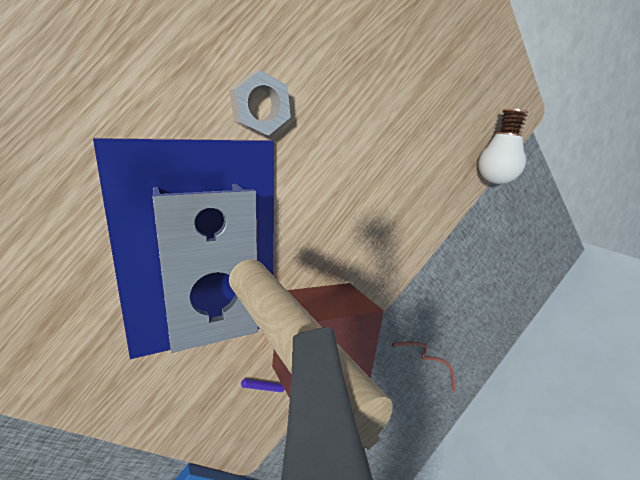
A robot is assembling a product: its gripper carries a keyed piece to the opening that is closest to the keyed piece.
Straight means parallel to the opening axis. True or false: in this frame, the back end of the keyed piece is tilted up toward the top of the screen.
False
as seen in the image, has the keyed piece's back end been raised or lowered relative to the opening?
it's been lowered.
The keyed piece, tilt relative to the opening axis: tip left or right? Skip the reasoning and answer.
left
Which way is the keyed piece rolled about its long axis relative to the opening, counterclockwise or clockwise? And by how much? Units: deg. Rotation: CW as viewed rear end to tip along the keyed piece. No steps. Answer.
20.1 degrees counterclockwise
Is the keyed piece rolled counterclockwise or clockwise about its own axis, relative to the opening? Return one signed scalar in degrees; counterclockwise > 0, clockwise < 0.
20.1
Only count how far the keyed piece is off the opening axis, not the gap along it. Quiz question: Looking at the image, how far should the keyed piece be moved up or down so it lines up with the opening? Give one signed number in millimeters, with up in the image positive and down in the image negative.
+6.0 mm
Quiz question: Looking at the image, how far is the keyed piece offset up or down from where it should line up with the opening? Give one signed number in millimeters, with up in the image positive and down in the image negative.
-6.0 mm
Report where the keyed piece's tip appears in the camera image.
(247, 276)
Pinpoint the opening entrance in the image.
(210, 222)
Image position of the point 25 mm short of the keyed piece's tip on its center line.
(268, 302)
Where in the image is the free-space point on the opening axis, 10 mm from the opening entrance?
(213, 227)
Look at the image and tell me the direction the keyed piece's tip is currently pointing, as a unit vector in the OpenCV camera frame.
[-0.53, -0.37, 0.77]
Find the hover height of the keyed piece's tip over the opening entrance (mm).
74.8
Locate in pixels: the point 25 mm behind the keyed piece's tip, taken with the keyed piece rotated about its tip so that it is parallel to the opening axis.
(264, 300)
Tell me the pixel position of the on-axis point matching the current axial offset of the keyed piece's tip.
(240, 266)
